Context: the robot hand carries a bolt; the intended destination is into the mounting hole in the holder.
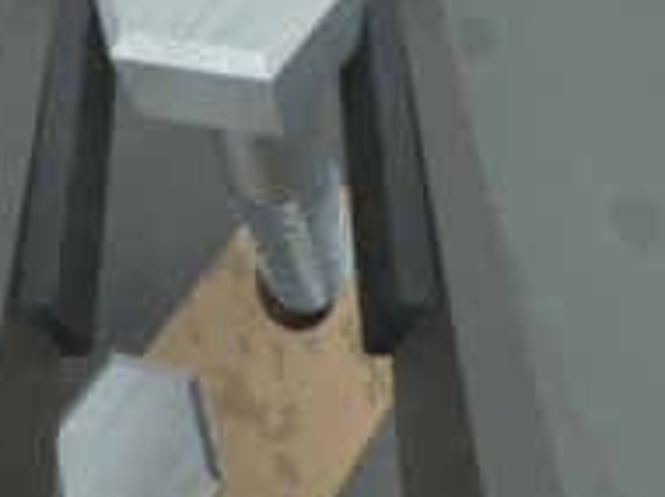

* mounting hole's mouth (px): (296, 280)
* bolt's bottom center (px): (306, 258)
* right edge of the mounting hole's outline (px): (338, 280)
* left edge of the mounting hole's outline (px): (255, 281)
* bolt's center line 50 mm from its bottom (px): (263, 103)

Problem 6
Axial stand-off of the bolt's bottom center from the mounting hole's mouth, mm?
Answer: Can't tell exactly from nearly end-on: probably 28 to 46 mm. A look from the side would help.
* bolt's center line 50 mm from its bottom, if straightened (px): (316, 119)
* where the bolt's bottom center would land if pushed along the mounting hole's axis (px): (302, 312)

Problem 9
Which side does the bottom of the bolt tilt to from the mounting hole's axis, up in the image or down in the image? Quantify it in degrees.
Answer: down, 2°

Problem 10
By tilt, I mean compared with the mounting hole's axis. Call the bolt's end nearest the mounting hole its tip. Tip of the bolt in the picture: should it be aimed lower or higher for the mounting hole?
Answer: higher

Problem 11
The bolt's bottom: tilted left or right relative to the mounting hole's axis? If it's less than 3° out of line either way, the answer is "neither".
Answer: right

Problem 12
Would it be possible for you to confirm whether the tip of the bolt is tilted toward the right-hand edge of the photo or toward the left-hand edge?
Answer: It is tilted toward the right-hand edge.

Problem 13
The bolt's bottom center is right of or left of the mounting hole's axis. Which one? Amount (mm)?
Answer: right, 0.6 mm

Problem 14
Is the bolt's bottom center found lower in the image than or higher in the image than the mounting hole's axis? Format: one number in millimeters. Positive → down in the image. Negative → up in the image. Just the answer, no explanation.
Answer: 4.2

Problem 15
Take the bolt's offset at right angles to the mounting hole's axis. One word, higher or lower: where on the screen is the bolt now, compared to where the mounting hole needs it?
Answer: lower
